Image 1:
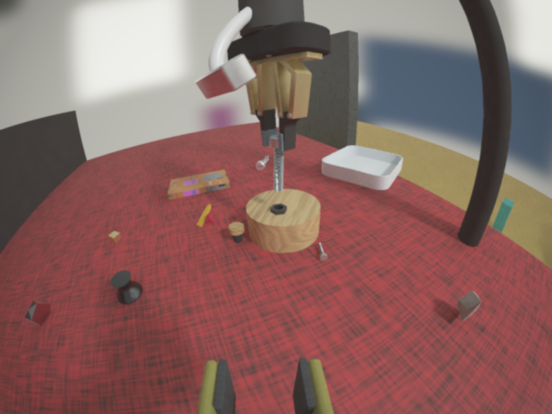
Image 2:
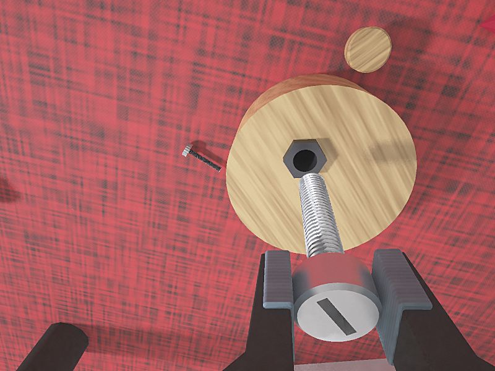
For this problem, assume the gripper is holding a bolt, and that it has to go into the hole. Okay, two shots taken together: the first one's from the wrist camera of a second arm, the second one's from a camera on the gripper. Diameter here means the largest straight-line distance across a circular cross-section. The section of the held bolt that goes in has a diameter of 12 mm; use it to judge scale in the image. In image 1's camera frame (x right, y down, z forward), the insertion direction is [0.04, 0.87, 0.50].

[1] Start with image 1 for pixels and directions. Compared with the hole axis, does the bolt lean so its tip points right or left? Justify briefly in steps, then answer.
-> Tip at (278, 190)
50 mm back along its center line: (278, 151)
If it were straight, that would be at (276, 152)
The difference has a component of 2.2 px right
At about 0.84 px/mm, that's 2.2 / 0.84 = 2.6 mm
Its back end leans asin(2.6 / 50) = 3° that way, so its tip points left
=> left
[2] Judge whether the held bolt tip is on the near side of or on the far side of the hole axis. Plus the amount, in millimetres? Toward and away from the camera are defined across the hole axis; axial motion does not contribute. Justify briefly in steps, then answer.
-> Image 1: tip at (278, 190), hole at (278, 207)
Image 2: tip at (311, 183), hole at (305, 160)
Let g be the gap along the axis, d the offset away from image 1's camera, and s the offset to the right in image 1
s ≈ 0.3 mm
In image 1 it looks 21.7 mm out along the axis: 0.87 g + 0.5 d = 21.7
In image 2 it looks 0.6 mm across the axis (right is positive): 0.61 d - 0.8 s = 0.6
Solving: g = 24.2 mm, d = 1.4 mm
=> far side, 1.4 mm
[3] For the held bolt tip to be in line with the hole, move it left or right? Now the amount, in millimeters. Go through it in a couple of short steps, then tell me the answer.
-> Tip at (278, 190), hole at (278, 207)
Gap along the axis ≈ 24.3 mm
Pushed straight in, it lands at (278, 206)
Its miss has a component of 0.3 px right
Scale that way ≈ 0.76 px/mm
Offset = 0.3 / 0.76 = 0.4 mm
=> left, 0.4 mm
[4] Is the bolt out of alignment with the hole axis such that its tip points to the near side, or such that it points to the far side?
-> near side
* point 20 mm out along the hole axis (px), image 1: (278, 193)
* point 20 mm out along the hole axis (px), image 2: (308, 177)
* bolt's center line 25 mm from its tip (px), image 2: (317, 216)
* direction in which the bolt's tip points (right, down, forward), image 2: [0.09, -0.50, 0.86]
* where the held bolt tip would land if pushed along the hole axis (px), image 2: (306, 163)
